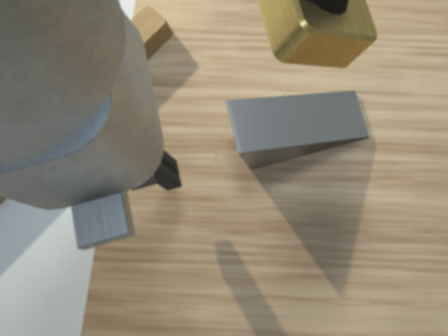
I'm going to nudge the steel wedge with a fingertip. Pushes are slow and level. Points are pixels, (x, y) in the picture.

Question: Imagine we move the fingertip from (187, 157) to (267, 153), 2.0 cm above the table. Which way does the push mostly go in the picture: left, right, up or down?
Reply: right

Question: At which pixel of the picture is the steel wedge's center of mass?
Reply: (284, 128)

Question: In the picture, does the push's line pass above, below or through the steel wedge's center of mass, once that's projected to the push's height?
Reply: Below it

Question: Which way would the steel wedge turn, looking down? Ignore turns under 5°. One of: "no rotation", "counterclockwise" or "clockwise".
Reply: counterclockwise
